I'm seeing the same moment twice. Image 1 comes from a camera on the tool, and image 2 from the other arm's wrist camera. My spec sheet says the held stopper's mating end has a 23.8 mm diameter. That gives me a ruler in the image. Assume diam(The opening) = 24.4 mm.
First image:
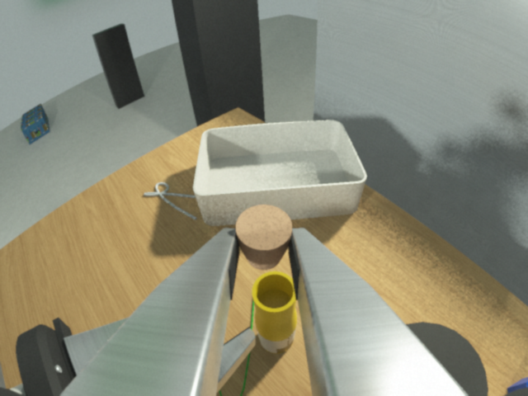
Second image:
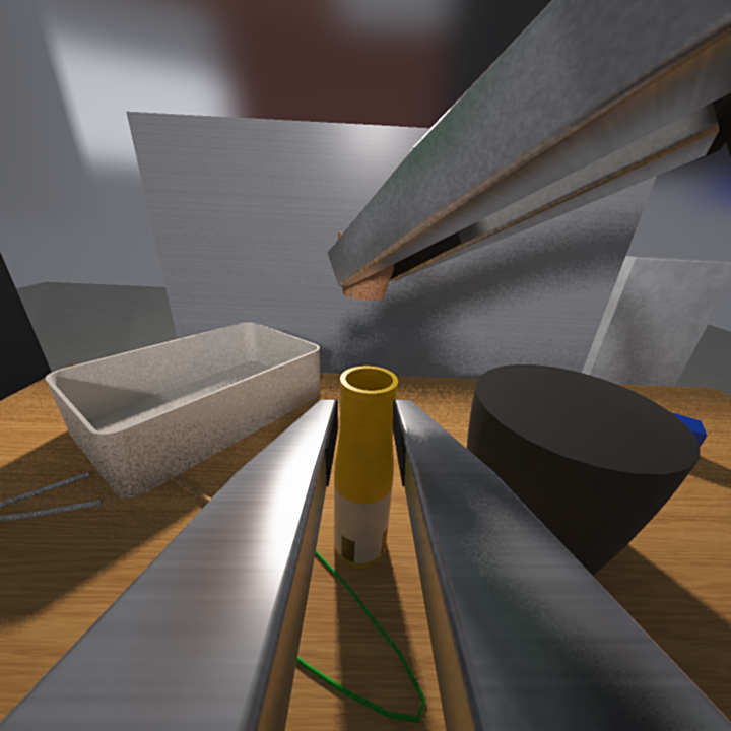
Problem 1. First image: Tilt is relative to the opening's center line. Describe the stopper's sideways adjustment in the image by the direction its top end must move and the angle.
Left, 3°
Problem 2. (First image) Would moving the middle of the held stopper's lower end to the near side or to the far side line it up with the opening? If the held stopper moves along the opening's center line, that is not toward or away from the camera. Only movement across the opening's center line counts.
Near side
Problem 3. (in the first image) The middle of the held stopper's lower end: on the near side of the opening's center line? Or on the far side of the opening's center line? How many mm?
Far side, 2.4 mm
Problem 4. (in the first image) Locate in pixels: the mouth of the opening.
(274, 290)
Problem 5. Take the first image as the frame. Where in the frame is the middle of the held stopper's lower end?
(263, 254)
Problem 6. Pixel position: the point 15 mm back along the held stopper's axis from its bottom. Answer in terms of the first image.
(263, 238)
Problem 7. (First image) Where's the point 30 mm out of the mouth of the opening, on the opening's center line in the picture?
(273, 269)
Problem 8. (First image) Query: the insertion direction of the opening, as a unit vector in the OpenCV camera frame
[0.05, 0.67, 0.74]
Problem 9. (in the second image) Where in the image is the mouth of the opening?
(369, 378)
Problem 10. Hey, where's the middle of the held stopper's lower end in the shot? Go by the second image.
(363, 295)
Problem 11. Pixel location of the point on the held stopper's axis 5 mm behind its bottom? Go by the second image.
(364, 284)
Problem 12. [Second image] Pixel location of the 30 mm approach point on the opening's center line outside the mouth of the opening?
(372, 322)
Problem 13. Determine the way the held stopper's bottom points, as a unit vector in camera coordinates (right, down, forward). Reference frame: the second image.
[-0.08, 0.91, 0.40]
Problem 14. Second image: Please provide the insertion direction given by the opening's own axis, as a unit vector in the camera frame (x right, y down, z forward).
[-0.05, 0.90, 0.43]
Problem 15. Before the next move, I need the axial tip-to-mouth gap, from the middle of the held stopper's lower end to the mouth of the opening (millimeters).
42.9 mm
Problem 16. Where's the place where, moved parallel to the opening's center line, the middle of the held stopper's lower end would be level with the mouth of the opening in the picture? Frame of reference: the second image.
(360, 380)
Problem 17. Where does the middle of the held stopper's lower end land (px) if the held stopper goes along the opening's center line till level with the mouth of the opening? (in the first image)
(267, 288)
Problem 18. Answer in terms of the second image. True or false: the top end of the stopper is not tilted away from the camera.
False
